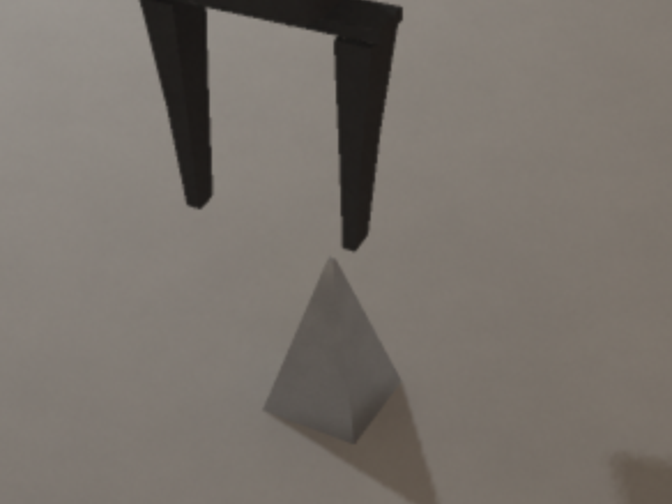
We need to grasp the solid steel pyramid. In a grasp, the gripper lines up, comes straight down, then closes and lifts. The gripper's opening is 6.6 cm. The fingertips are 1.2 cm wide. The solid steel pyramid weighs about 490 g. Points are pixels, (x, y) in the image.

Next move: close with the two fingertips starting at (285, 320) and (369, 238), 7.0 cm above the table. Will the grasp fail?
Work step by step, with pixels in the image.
Way in: clear.
The fingers overlap it by 0.9 cm from their tips.
Width at the pads: 0.8 cm
Once gripped, the pads press on it about 15° from head-on.
Weight: about 490 g
Center of mass: (332, 361), 0.0 cm horizontally from the middle of where it's gripped
The pads can hold that.
Answer: No
